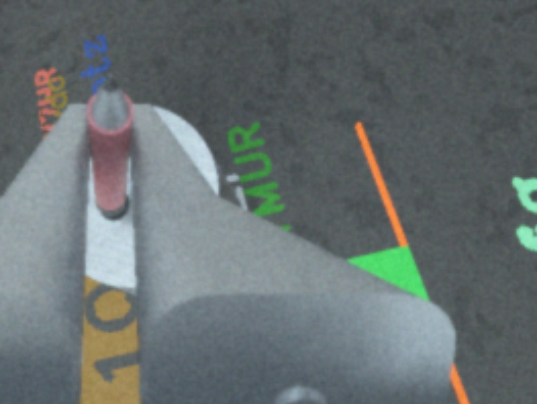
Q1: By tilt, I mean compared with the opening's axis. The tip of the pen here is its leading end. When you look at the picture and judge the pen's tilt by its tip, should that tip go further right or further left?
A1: The tip should go further right.
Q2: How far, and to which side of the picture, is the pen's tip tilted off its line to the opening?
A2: 16° to the left
